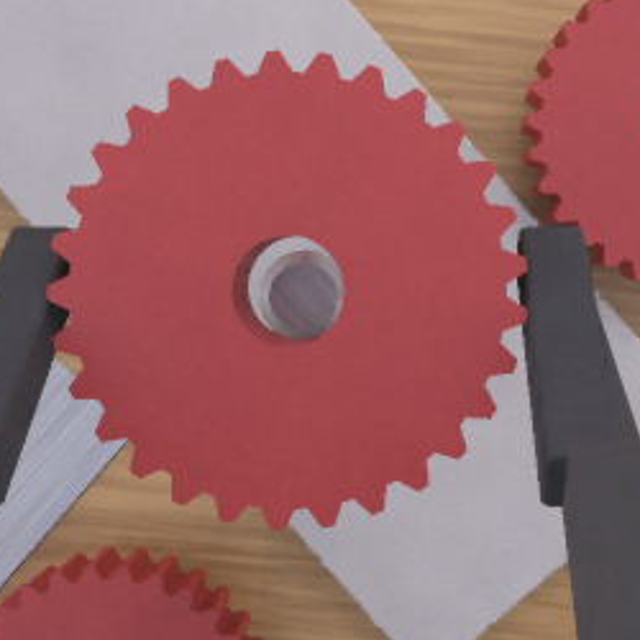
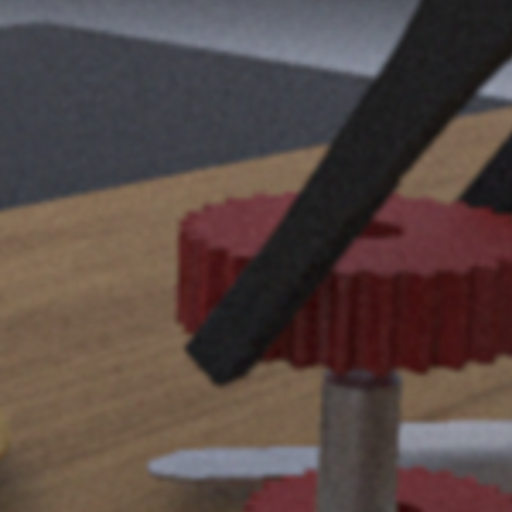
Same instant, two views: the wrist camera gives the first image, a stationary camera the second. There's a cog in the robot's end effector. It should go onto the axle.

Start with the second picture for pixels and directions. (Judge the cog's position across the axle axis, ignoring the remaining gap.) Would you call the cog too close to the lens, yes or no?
No

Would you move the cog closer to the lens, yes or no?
Yes
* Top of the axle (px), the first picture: (303, 296)
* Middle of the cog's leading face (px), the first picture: (299, 287)
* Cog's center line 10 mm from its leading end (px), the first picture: (291, 290)
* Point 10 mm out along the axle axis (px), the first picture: (296, 300)
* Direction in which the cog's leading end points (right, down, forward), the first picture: [0.00, -0.02, 1.00]
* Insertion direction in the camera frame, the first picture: [0.00, -0.02, 1.00]
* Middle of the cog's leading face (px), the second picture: (357, 321)
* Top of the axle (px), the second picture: (363, 367)
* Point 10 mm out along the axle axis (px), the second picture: (366, 305)
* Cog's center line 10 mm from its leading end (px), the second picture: (360, 258)
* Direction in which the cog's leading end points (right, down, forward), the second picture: [-0.06, 0.98, 0.18]
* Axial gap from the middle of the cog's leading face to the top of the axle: 7 mm
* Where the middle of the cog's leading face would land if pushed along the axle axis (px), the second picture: (355, 365)
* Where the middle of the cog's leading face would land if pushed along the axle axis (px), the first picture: (304, 285)
